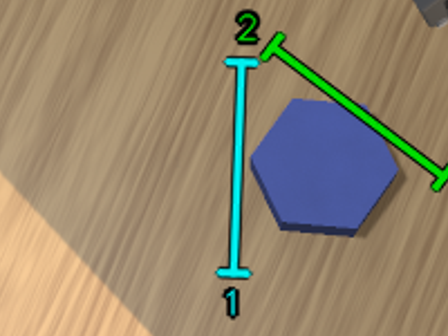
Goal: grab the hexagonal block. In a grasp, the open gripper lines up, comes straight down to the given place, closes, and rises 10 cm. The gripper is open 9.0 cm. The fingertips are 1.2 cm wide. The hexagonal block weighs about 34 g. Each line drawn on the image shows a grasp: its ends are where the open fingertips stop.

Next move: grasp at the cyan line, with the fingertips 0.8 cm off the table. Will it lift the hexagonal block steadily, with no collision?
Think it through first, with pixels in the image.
Open fingertips: [233, 273] and [241, 62]
Way in: clear.
The fingers overlap it by 0.8 cm from their tips.
They only catch its edge, so the first finger pushes it aside.
Answer: No.
